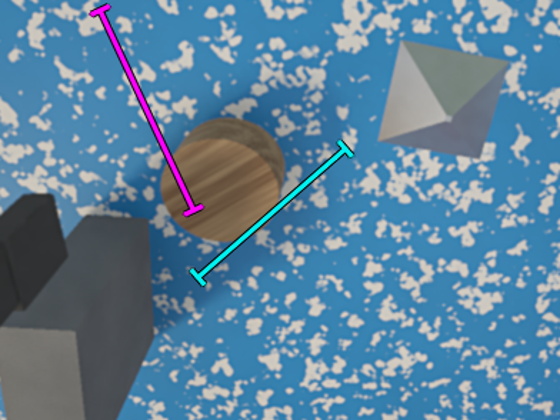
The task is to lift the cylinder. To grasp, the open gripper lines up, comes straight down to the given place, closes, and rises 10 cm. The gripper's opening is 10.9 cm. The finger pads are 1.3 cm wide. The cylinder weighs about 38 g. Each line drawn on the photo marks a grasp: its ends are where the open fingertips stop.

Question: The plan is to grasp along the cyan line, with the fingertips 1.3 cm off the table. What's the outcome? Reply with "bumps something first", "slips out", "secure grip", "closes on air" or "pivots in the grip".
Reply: slips out
